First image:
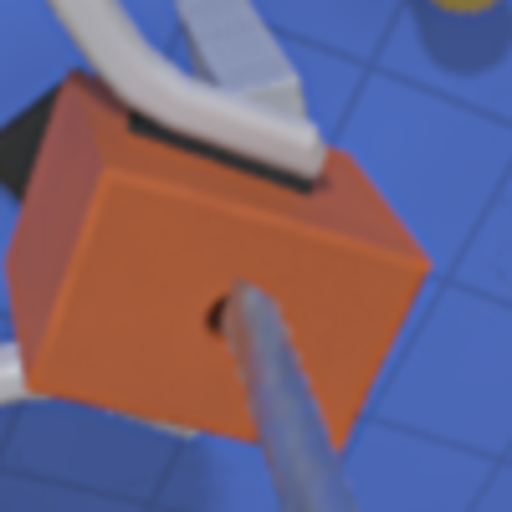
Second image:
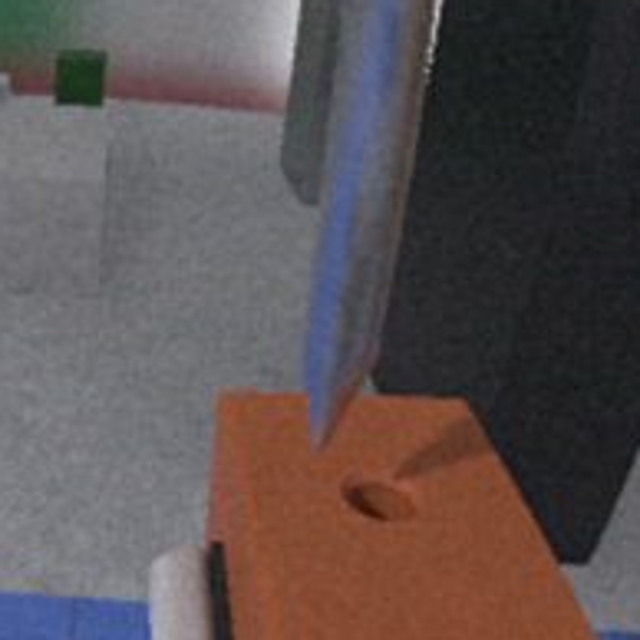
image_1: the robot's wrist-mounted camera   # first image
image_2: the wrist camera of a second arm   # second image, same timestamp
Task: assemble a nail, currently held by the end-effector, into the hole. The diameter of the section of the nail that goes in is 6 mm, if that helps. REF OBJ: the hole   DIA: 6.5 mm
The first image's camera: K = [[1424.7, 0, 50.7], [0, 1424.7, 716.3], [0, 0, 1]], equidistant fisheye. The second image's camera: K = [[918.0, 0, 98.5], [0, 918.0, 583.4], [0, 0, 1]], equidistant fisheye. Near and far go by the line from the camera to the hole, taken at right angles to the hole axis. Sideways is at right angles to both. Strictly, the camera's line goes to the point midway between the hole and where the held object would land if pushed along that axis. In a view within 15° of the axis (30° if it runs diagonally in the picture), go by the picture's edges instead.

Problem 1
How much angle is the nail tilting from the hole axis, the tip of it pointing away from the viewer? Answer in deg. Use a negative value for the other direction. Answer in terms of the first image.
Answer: +1

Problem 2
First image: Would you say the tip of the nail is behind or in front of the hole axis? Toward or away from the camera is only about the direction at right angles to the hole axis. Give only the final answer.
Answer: in front

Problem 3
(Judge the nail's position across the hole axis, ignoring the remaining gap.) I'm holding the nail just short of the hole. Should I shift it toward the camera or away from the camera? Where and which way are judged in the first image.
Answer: I should shift it away from the camera.

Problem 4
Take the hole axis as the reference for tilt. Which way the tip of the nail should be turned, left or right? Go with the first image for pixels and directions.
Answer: It should be turned to the left.

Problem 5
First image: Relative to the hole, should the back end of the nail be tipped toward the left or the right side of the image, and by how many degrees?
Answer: Toward the right side, 2 degrees
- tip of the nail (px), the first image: (237, 279)
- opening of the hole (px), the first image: (237, 322)
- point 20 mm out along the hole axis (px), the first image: (276, 412)
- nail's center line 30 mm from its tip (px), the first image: (291, 428)
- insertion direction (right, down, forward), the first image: [-0.10, -0.68, 0.72]
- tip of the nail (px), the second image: (319, 447)
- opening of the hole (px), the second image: (383, 495)
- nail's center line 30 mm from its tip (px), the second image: (379, 81)
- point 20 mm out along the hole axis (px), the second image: (424, 297)
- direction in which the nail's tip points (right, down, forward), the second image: [-0.01, 0.72, 0.70]
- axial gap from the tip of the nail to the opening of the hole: 8.5 mm
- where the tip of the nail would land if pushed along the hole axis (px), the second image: (305, 528)
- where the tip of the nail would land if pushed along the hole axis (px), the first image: (221, 246)
